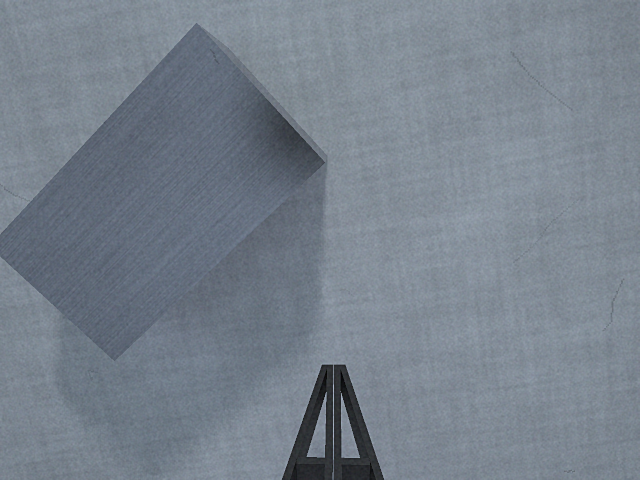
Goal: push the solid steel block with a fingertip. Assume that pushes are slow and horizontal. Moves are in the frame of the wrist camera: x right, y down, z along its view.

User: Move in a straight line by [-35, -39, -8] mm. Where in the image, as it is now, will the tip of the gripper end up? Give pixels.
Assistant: [184, 219]

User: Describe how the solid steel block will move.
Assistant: It slides along with almost no turn.

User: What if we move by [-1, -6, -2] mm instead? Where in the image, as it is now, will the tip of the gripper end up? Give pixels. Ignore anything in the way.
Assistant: [328, 354]
